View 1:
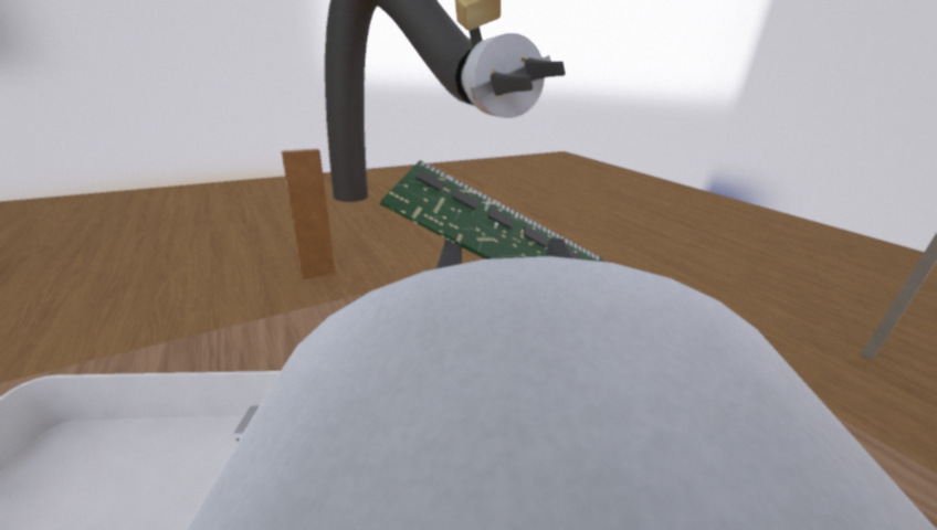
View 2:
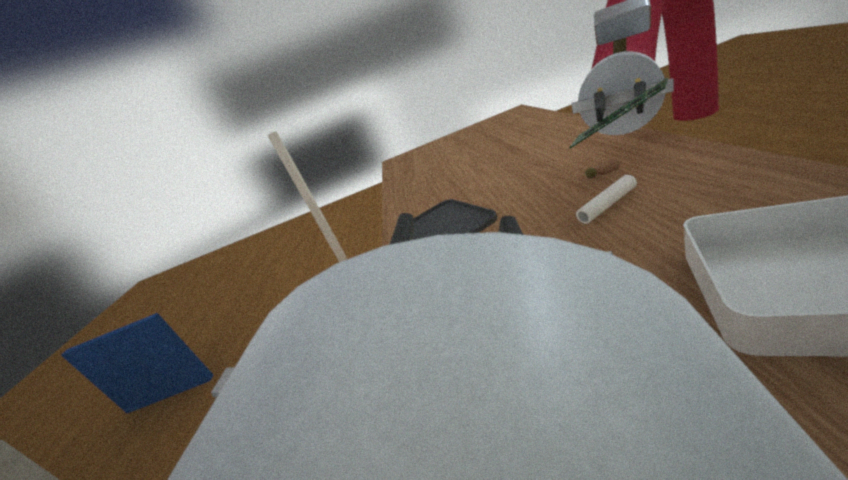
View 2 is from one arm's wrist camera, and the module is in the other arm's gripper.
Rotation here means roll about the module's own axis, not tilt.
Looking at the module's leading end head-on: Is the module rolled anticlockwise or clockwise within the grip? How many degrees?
Anticlockwise, 26°
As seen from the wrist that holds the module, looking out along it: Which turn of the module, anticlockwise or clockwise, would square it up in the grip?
Anticlockwise
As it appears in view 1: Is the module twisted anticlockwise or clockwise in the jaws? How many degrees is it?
Clockwise, 26°
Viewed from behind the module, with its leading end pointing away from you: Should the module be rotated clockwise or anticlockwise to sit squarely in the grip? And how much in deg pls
Anticlockwise, 26°
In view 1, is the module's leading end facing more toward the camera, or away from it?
Away
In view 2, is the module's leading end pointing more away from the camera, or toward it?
Toward
